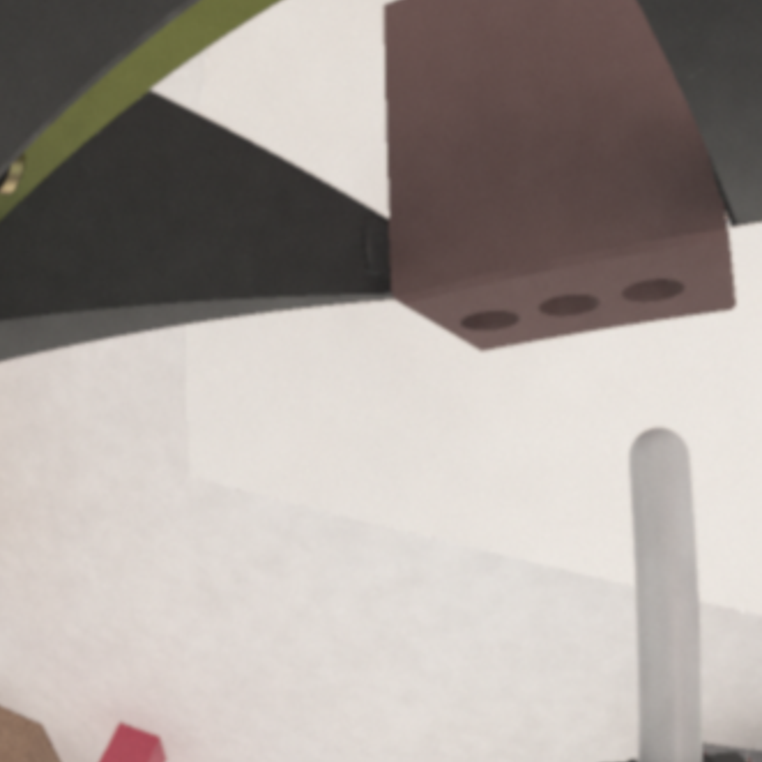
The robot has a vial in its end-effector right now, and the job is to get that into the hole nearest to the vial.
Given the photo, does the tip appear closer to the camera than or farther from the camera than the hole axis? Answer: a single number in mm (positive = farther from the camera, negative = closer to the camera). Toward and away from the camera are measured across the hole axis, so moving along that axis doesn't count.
-2
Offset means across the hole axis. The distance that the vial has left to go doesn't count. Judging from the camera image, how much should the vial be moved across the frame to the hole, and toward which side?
3 mm toward the right
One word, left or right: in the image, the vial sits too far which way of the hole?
left
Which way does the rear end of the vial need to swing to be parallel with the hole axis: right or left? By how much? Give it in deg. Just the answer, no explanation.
right, 1.4°
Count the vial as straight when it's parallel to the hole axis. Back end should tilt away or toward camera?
away
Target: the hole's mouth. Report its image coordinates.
(653,291)
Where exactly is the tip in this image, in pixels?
(656,428)
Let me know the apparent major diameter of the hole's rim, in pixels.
63 px
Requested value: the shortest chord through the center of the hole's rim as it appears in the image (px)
22 px
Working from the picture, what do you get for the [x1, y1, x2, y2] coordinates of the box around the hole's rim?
[621, 278, 684, 302]
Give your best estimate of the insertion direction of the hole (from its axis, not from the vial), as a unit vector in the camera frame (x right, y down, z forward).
[-0.08, -1.00, 0.06]
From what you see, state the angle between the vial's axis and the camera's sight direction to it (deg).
75.6°
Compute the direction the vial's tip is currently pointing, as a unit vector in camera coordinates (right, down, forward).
[-0.02, -0.99, 0.15]
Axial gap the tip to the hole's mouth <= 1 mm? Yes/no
no
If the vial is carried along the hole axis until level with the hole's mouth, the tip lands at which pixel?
(638,290)
